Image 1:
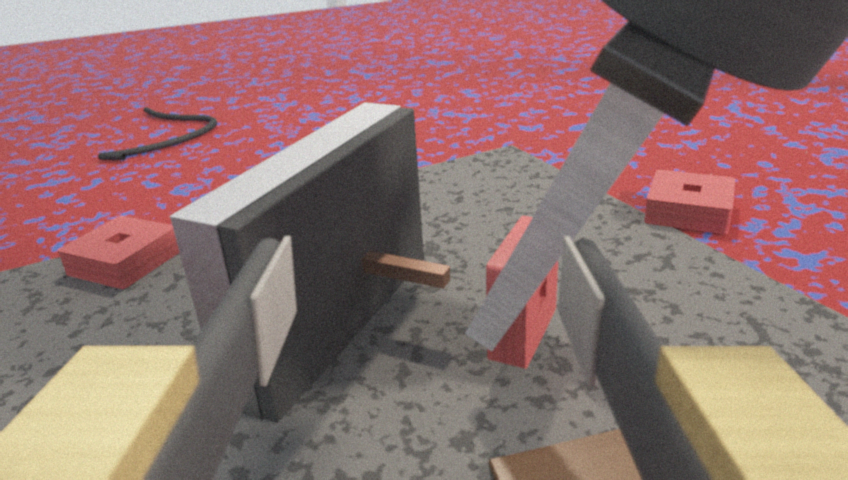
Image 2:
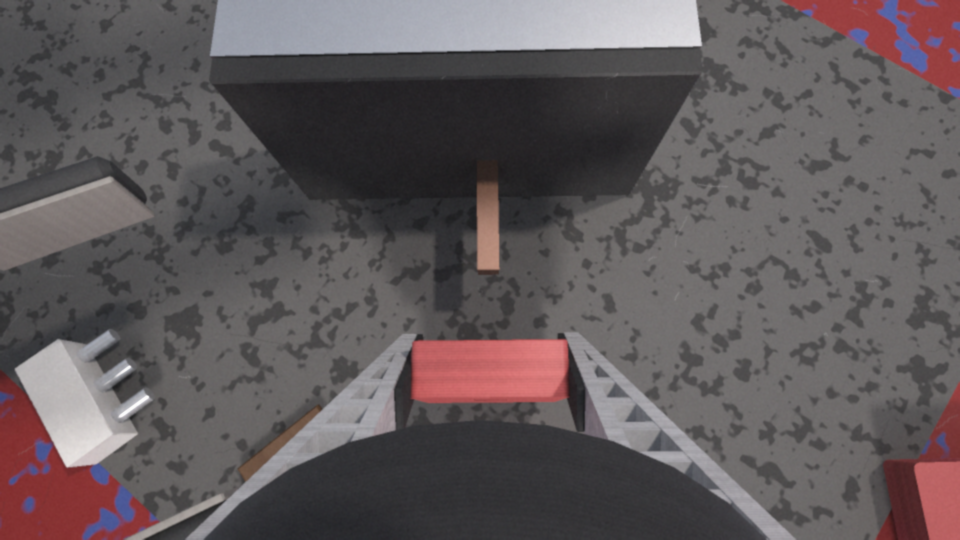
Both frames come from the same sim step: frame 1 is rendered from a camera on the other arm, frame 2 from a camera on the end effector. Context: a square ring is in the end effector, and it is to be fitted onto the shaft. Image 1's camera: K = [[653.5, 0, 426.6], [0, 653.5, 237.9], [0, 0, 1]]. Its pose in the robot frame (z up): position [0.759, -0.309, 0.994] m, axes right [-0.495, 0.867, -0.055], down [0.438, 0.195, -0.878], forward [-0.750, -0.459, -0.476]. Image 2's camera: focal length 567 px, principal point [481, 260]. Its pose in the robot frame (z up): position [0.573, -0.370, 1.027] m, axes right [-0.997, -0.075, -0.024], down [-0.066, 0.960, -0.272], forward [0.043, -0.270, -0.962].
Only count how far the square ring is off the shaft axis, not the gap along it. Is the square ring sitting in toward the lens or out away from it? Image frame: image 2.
in
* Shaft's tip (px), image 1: [446, 277]
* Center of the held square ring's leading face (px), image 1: [505, 285]
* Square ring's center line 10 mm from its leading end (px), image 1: [532, 291]
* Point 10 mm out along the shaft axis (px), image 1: [471, 282]
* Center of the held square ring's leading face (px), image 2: [490, 349]
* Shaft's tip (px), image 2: [488, 272]
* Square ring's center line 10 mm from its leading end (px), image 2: [490, 385]
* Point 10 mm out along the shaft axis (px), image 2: [488, 305]
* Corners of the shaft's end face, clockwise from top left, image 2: [477, 269], [499, 269], [499, 274], [478, 274]
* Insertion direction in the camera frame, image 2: [-0.01, -0.96, 0.27]
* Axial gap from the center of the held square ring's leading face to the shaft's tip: 0.0230 m
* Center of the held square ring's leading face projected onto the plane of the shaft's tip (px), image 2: [489, 271]
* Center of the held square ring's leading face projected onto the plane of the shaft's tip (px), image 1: [446, 274]
